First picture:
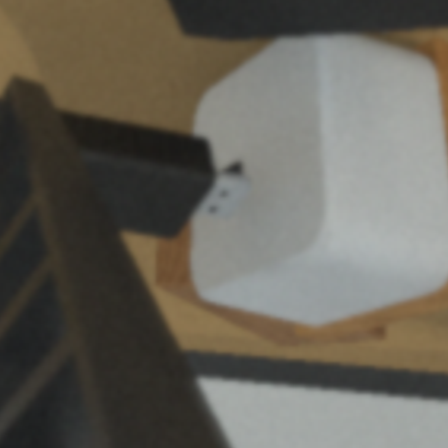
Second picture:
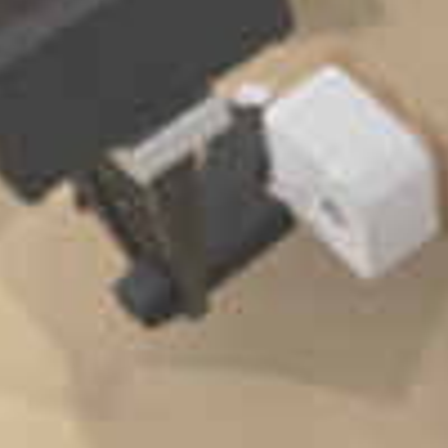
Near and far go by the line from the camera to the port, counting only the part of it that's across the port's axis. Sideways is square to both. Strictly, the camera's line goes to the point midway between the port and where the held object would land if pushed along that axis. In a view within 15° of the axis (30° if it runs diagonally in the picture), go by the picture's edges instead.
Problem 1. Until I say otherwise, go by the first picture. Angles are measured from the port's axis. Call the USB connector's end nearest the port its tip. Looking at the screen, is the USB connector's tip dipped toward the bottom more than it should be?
No

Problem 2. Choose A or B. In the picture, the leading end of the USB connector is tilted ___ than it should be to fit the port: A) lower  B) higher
B

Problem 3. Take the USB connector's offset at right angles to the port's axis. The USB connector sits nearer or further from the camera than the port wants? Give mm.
Nearer, 9 mm.

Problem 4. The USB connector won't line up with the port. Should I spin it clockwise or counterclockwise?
Spin it 18° clockwise.

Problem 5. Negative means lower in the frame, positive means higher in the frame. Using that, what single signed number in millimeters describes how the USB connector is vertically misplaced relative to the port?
-2 mm

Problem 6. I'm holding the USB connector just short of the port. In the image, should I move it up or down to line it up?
up
